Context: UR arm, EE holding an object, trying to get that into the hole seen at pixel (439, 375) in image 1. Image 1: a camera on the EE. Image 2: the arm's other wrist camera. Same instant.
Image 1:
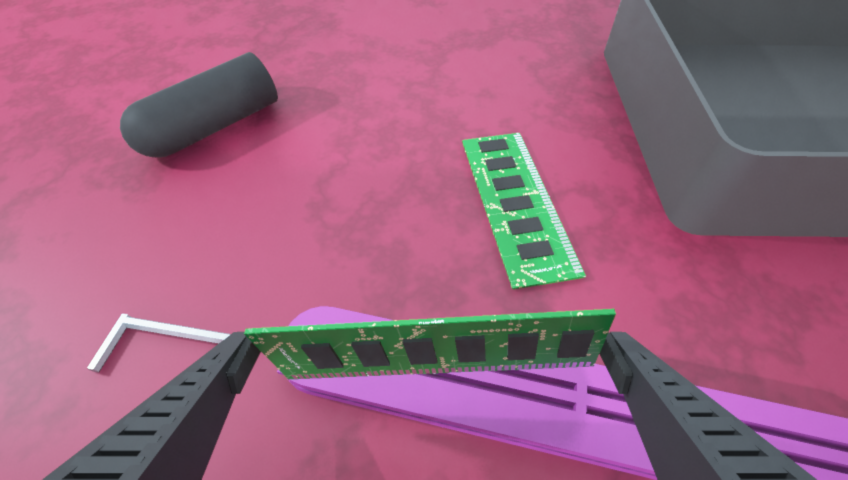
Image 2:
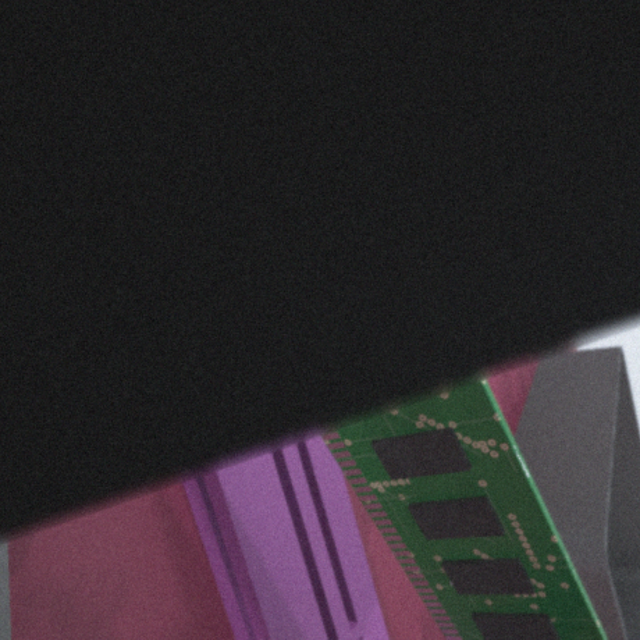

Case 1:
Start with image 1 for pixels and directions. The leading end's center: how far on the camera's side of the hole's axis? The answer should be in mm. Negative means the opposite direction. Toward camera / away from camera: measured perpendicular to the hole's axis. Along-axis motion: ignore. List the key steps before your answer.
Image 1: leading end at (436, 371), hole at (439, 375)
Image 2: leading end at (346, 472), hole at (278, 455)
Let g be the gap along the axis, d the offset away from image 1's camera, and s the offset to the right in image 1
s ≈ -1.0 mm
In image 1 it looks 1.3 mm out along the axis: 0.34 g + 0.94 d + 0.01 s = 1.3
In image 2 it looks 11.8 mm out along the axis: 0.72 g + 0.55 d + 0.43 s = 11.8
Solving: g = 22.0 mm, d = -6.6 mm
Answer: +6.6
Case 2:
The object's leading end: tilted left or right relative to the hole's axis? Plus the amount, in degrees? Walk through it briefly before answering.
Leading end at (436, 371)
30 mm back along its center line: (424, 326)
If it were straight, that would be at (437, 328)
The difference has a component of 13.6 px left
At about 3.87 px/mm, that's 13.6 / 3.87 = 3.5 mm
Its tail end leans asin(3.5 / 30) = 7° that way, so its leading end points right
Answer: right, 7 degrees
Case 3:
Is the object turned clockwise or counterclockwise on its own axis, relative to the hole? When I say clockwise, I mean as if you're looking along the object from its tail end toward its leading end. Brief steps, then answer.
Across its leading end, its midline runs from (296, 377) to (584, 364)
Matched to the hole, that would run from (305, 346) to (588, 399)
So it's rolled about 13° counterclockwise
Answer: counterclockwise
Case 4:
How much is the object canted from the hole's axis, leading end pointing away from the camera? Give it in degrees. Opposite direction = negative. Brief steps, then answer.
If it were straight, the object would be seen about 20° from end-on
It's seen about 22° from end-on
Its tail end leans 22 - 20 = 2° away from the camera, so its leading end points toward the camera
Answer: -2
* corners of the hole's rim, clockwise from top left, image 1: (317, 343), (572, 402), (572, 410), (314, 350)
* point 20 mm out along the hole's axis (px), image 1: (440, 353)
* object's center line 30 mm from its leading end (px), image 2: (499, 452)
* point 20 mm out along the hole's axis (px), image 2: (357, 453)
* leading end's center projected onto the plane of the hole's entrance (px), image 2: (255, 472)
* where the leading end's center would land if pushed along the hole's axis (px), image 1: (435, 393)
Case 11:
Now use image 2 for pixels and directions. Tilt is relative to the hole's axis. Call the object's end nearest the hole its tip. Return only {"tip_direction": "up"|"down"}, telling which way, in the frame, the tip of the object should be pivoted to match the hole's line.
{"tip_direction": "up"}
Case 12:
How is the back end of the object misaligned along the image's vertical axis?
Tilted up
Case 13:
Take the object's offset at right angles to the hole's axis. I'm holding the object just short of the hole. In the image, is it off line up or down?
down
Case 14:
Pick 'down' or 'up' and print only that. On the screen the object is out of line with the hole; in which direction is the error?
down
